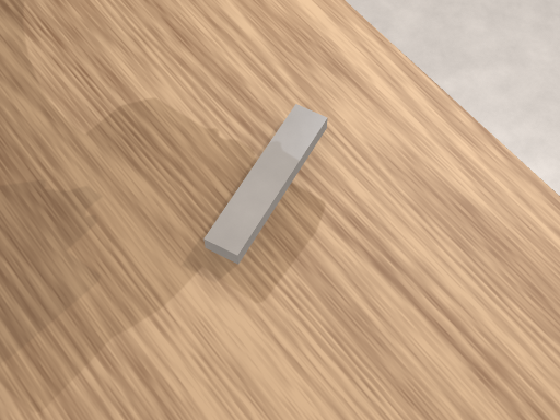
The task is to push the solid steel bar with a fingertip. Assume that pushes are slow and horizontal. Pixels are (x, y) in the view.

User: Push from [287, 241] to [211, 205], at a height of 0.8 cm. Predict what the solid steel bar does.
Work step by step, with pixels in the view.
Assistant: In the view, it goes mostly left.
The center of mass is at [268, 180].
The push's line passes below the center of mass.
Pushing left, below the center of mass, turns it clockwise.
Answer: It slides, and turns clockwise by about 35° (seen from above).
